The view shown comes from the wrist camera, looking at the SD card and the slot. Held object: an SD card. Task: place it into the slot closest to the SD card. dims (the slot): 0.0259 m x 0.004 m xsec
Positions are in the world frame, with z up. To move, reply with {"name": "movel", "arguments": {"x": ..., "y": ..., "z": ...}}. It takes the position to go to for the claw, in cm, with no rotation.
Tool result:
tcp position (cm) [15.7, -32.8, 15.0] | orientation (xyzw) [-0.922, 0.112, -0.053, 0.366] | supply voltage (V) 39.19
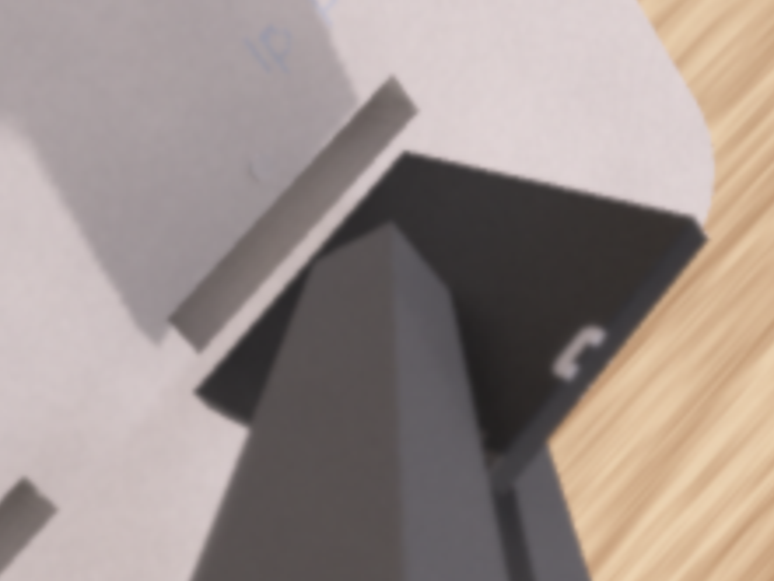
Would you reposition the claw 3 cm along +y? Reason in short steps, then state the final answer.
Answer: Now at [15.7, -32.8, 15.0]
Move by [0.0, 3.0, 0.0]
x: 15.7 + 0.0 = 15.7
y: -32.8 + 3.0 = -29.8
z: 15.0 + 0.0 = 15.0
So: {"name": "movel", "arguments": {"x": 15.7, "y": -29.8, "z": 15.0}}

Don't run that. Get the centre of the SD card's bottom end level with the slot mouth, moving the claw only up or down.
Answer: {"name": "movel", "arguments": {"x": 15.7, "y": -32.8, "z": 14.6}}

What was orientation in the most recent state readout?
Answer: [-0.922, 0.112, -0.053, 0.366]
